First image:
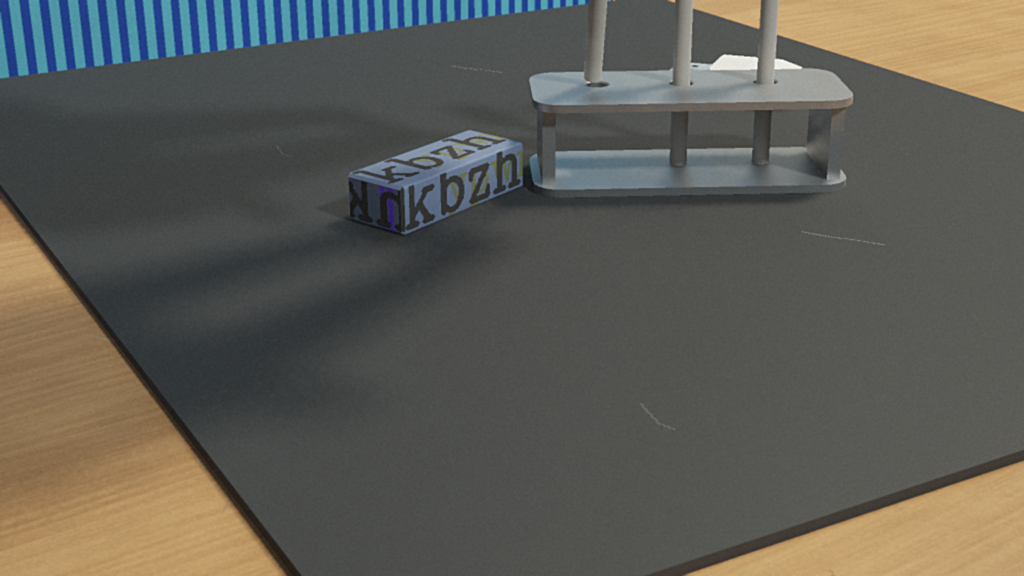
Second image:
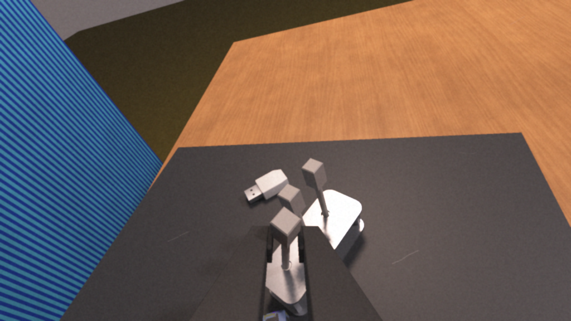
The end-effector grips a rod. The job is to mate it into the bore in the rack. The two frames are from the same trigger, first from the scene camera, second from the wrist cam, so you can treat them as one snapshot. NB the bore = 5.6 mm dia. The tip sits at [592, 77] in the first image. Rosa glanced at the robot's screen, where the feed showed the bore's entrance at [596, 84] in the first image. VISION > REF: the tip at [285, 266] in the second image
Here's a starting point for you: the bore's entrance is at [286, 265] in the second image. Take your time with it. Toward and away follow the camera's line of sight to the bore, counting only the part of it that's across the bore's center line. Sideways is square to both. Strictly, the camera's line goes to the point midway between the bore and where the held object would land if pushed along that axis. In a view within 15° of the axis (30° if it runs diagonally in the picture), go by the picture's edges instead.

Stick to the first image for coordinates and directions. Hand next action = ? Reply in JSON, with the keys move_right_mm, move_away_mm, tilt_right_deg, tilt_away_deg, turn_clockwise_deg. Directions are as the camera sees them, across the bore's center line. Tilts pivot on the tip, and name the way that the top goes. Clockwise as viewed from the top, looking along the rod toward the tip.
{"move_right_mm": 1.0, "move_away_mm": 0.9, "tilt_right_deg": -3, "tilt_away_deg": 18, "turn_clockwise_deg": 0}
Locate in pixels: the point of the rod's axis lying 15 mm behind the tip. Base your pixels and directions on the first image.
[596, 21]
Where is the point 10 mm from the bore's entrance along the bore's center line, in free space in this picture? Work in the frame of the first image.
[597, 41]
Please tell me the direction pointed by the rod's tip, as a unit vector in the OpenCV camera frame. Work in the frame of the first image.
[-0.03, 0.76, 0.65]
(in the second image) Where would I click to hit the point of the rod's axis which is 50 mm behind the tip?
[285, 234]
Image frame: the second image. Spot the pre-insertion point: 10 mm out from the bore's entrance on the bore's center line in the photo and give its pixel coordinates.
[281, 257]
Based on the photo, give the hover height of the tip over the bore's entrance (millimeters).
1.7 mm
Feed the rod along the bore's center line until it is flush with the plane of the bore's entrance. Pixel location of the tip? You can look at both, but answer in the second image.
[286, 267]
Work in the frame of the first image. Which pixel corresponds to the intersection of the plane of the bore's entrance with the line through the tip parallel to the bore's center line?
[592, 85]
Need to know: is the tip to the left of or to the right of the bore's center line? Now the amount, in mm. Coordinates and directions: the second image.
Left, 0.7 mm
